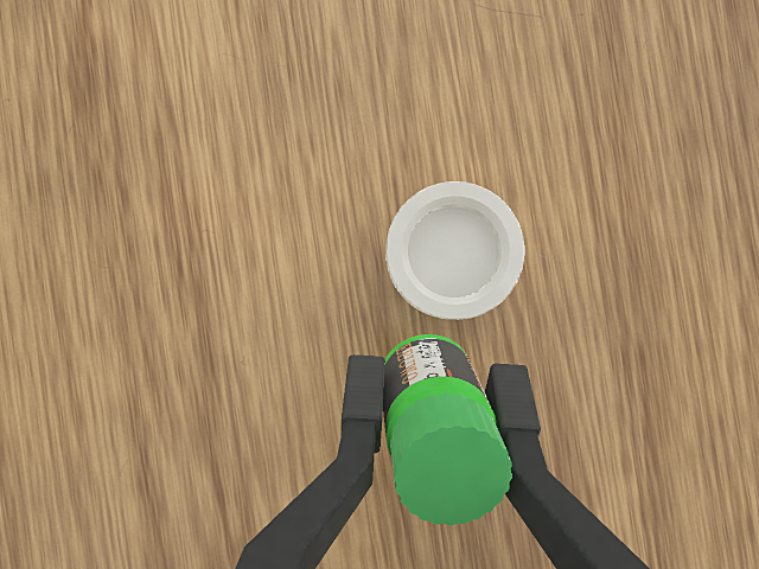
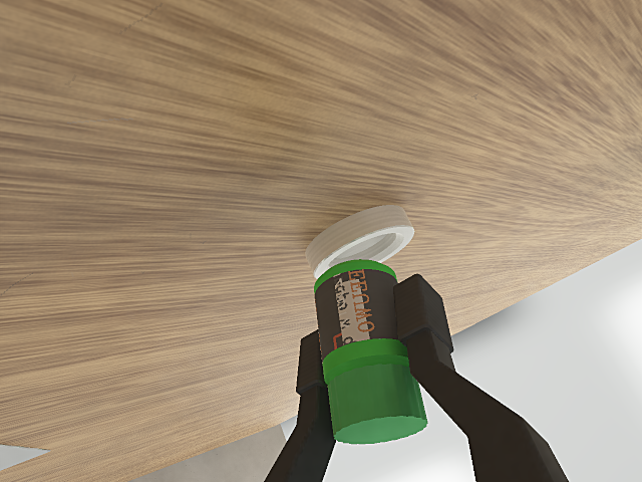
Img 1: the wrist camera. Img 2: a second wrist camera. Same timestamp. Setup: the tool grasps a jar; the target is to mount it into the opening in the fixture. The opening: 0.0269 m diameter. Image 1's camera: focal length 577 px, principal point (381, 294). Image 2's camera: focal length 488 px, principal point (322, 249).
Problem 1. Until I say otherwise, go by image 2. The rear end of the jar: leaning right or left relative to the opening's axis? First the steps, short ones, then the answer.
Leading end at (354, 278)
30 mm back along its center line: (371, 380)
If it were straight, that would be at (399, 379)
The difference has a component of 24.5 px left
At about 3.89 px/mm, that's 24.5 / 3.89 = 6.3 mm
Its rear end leans asin(6.3 / 30) = 12° that way, so its leading end points right
So: left
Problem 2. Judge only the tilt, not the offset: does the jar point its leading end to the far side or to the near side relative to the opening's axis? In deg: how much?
18 deg to the far side
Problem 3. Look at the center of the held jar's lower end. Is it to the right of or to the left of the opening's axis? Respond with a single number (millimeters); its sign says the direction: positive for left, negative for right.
6.2
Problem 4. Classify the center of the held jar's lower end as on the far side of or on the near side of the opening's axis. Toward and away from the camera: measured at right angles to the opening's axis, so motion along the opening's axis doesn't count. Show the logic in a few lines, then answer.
Leading end at (354, 278), opening at (364, 255)
Gap along the axis ≈ 15.1 mm
Pushed straight in, it lands at (333, 233)
Its miss has a component of 32.9 px to the near side
Scale that way ≈ 0.96 px/mm
Offset = 32.9 / 0.96 = 34.3 mm
So: near side
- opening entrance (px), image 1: (455, 250)
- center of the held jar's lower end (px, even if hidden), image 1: (425, 373)
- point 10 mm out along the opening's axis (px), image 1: (460, 246)
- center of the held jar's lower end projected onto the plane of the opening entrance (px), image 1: (421, 367)
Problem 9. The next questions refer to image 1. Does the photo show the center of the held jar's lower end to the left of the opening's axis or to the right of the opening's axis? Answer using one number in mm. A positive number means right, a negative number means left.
-9.8
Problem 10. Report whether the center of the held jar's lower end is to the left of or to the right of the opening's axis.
left
